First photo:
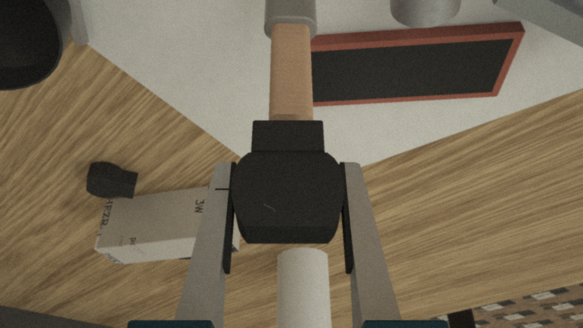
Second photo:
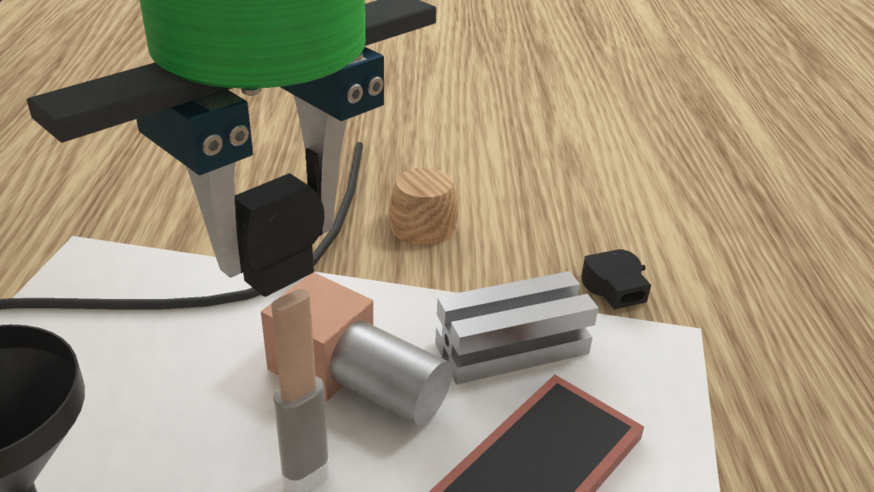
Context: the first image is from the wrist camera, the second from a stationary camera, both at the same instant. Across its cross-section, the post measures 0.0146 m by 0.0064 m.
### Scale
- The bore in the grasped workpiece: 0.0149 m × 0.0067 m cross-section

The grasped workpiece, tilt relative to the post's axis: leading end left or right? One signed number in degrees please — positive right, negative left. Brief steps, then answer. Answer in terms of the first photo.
Leading end at [287, 132]
30 mm back along its center line: [287, 220]
If it were straight, that would be at [287, 220]
The difference has a component of 0.0 px left
At about 3.72 px/mm, that's 0.0 / 3.72 = 0.0 mm
Its back end leans asin(0.0 / 30) = 0° that way
=> 0

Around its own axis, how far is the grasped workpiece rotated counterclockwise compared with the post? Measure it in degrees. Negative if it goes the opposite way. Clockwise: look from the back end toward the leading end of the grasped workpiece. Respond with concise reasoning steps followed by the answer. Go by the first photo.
Across its leading end, its midline runs from [253, 132] to [321, 132]
Matched to the post, that would run from [253, 132] to [321, 133]
So it's rolled about 2° counterclockwise
=> 2

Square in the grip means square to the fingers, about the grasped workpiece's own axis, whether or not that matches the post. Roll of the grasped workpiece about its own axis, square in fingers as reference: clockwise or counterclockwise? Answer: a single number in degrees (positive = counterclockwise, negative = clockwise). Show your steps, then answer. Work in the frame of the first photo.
Across its leading end, its midline runs from [253, 132] to [321, 132]
Square in the fingers, that would run from [253, 132] to [321, 132]
So it's rolled about 0°
=> 0

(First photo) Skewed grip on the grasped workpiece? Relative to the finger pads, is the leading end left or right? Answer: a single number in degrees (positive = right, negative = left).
0

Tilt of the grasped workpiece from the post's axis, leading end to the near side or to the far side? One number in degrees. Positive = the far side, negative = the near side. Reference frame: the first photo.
0

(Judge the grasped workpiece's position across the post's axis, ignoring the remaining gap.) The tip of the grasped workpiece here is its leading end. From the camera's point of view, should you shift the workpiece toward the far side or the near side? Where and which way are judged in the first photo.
The far side

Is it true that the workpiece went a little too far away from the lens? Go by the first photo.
No

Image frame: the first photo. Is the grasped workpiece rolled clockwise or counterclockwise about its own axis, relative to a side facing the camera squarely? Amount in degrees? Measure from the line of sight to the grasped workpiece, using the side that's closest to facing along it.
0°
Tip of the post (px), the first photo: [291, 120]
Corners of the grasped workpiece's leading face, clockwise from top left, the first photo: [252, 119], [323, 119], [320, 145], [255, 145]
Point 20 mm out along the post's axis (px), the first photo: [291, 172]
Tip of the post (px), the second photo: [290, 299]
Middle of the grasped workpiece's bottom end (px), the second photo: [279, 276]
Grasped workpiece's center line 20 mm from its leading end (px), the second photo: [274, 228]
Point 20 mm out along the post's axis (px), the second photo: [286, 252]
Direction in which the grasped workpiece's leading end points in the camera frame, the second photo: [-0.04, 0.81, 0.58]
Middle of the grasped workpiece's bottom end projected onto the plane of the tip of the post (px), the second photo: [281, 295]
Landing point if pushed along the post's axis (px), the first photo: [287, 112]
